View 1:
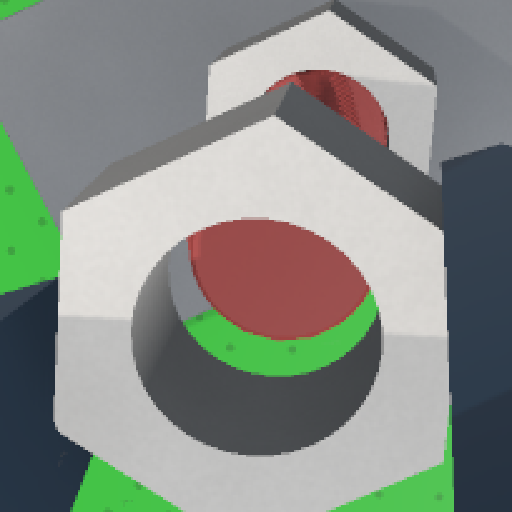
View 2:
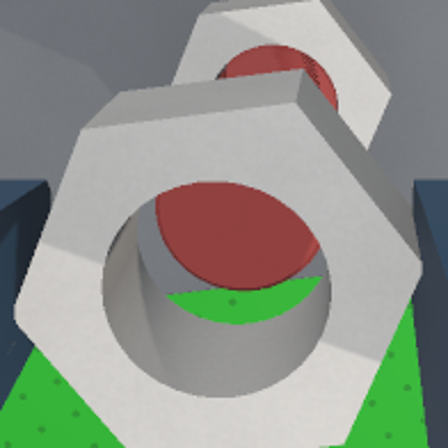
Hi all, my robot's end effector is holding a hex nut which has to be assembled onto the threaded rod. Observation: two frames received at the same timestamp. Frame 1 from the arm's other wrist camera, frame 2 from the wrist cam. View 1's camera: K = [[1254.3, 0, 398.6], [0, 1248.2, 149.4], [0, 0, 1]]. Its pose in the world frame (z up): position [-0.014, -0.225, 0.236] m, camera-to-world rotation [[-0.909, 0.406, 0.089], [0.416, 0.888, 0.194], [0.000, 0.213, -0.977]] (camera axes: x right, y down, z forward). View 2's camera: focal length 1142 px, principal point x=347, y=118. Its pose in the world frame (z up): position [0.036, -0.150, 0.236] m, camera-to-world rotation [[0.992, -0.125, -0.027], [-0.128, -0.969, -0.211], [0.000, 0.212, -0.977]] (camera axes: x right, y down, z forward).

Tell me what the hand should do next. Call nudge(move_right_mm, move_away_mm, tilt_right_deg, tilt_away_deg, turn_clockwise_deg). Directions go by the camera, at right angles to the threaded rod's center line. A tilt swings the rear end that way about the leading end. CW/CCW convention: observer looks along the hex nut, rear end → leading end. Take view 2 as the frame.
nudge(0.0, 0.0, 0, 0, 0)
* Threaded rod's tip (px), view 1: x=284, y=250
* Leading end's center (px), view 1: x=276, y=274
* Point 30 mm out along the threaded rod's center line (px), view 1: x=256, y=341
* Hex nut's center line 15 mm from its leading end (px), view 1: x=262, y=320
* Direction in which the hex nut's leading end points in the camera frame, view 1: [0.00, -0.21, 0.98]
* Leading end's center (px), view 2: x=235, y=231
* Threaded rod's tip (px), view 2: x=242, y=210
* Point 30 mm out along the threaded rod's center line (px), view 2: x=216, y=292
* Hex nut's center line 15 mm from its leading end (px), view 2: x=222, y=274
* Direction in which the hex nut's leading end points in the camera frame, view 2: [0.00, -0.22, 0.98]
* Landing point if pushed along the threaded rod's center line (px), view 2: x=242, y=210
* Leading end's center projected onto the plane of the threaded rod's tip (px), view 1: x=284, y=251
